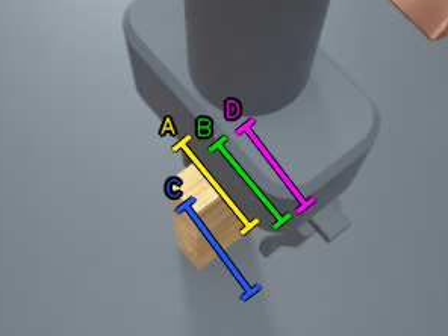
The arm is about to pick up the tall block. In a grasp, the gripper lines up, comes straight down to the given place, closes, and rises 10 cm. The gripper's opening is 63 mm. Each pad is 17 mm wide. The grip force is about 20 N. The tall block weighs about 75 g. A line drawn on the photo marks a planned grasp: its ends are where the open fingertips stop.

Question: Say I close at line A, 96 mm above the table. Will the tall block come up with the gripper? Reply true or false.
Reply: true
